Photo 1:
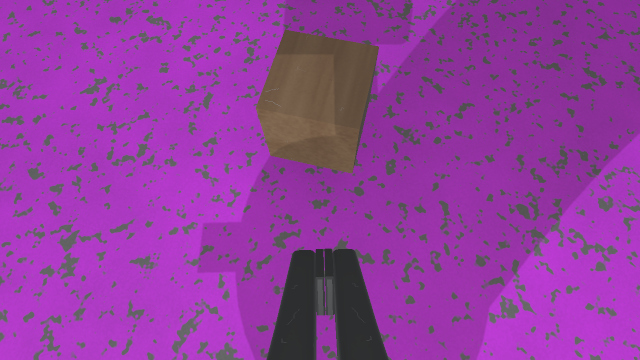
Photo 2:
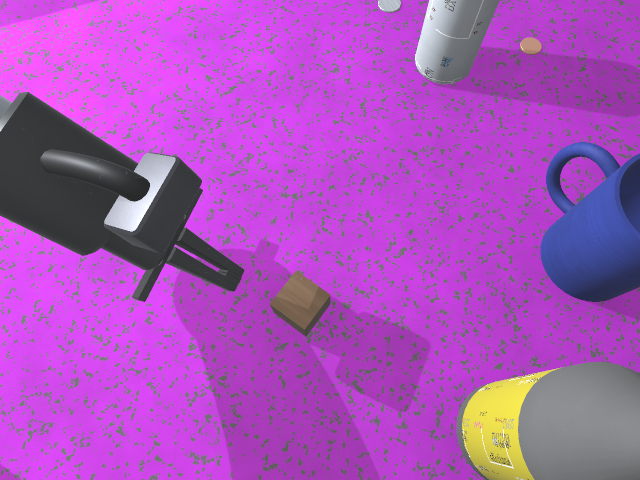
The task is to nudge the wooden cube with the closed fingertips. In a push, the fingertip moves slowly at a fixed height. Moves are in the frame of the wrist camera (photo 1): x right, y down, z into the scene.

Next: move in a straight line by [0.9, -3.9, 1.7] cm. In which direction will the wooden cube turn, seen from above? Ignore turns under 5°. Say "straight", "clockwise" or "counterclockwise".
counterclockwise

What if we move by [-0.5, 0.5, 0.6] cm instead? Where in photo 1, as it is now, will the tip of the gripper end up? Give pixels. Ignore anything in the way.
[307, 276]

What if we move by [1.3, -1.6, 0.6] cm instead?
[364, 211]

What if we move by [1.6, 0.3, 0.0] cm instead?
[379, 277]

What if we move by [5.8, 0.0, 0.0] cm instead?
[518, 266]

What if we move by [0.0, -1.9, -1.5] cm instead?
[325, 205]
